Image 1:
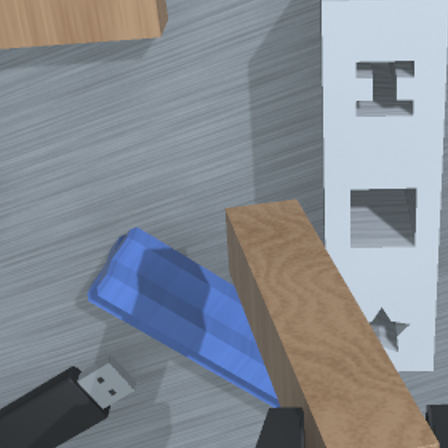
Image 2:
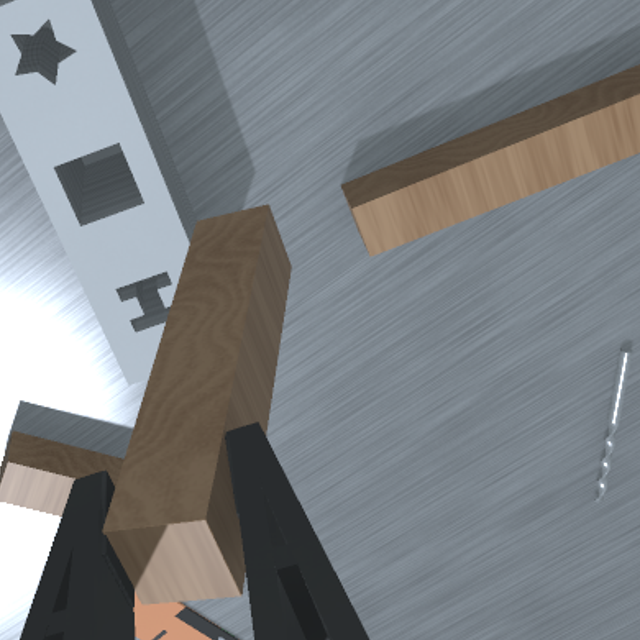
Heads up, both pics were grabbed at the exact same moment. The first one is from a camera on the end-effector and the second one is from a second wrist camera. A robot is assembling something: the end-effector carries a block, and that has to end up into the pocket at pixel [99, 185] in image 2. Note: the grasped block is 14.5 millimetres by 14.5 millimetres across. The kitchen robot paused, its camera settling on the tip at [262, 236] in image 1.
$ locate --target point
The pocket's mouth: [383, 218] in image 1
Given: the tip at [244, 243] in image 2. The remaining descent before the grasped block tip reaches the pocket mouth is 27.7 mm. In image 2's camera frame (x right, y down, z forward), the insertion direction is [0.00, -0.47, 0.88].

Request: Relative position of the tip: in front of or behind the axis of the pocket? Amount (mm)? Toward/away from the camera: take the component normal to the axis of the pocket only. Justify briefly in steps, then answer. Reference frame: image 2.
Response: Image 2: tip at [244, 243], pocket at [99, 185]
Image 1: tip at [262, 236], pocket at [383, 218]
Let g be the gap along the axis, d the offset away from image 2's camera, and s the offset to the right in image 2
s ≈ 28.2 mm
In image 2 it looks 10.2 mm out along the axis: 0.39 g + 0.91 d - 0.14 s = 10.2
In image 1 it looks -0.1 mm out along the axis: 0.46 g - 0.82 d - 0.35 s = -0.1
Solving: g = 27.8 mm, d = 3.7 mm
Answer: behind, 3.7 mm
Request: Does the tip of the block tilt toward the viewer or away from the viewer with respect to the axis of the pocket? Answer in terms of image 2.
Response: toward
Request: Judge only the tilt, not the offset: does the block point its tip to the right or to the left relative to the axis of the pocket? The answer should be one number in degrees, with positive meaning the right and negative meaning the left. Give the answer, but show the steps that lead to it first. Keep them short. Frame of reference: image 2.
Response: Tip at [244, 243]
50 mm back along its center line: [206, 413]
If it were straight, that would be at [280, 390]
The difference has a component of 75.1 px to the left
At about 6.56 px/mm, that's 75.1 / 6.56 = 11.4 mm
Its back end leans asin(11.4 / 50) = 13° that way, so its tip points to the right
Answer: 13
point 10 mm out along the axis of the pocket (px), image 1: [386, 239]
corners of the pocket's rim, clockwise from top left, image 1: [350, 189], [417, 188], [415, 246], [350, 248]
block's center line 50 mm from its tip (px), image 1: [327, 372]
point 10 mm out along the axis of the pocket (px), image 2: [98, 204]
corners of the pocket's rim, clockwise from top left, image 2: [53, 167], [119, 142], [144, 203], [80, 226]
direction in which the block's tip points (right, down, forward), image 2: [0.22, -0.55, 0.80]
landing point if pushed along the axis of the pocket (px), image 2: [230, 187]
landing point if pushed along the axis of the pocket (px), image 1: [267, 178]
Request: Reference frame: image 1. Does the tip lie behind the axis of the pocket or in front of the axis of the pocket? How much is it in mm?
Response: in front, 11.5 mm
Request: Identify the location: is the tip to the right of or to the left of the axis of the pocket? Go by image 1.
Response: left
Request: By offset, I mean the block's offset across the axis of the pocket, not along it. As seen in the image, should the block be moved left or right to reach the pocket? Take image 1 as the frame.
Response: Right
